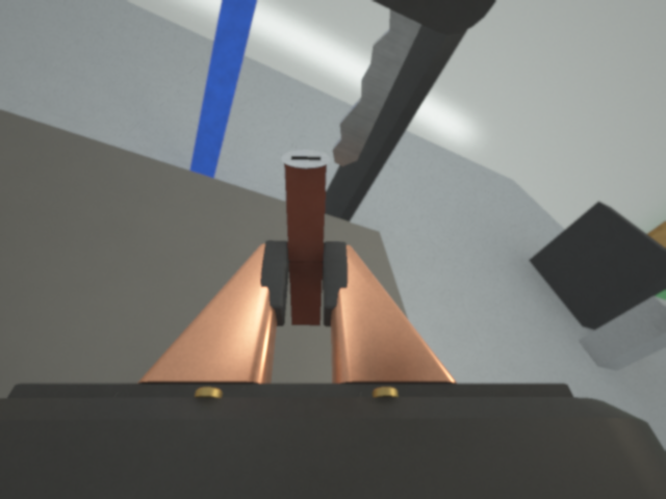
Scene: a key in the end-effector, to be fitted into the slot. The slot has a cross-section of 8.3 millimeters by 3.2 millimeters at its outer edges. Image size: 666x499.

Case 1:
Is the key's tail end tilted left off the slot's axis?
No
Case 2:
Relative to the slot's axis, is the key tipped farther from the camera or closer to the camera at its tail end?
Closer
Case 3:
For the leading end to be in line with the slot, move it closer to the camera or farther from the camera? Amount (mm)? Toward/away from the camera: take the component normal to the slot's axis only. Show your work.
Leading end at (339, 162), slot at (305, 158)
Gap along the axis ≈ 1.4 mm
Pushed straight in, it lands at (339, 167)
Its miss has a component of 7.8 px closer to the camera
Scale that way ≈ 1.38 px/mm
Offset = 7.8 / 1.38 = 5.7 mm
So: Farther, 5.7 mm
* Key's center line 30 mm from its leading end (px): (394, 34)
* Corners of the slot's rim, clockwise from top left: (291, 155), (320, 156), (320, 160), (290, 160)
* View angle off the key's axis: 62°
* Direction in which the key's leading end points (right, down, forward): [-0.33, 0.66, 0.68]
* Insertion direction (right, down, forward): [-0.03, 0.81, 0.59]
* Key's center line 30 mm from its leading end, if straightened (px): (348, 20)
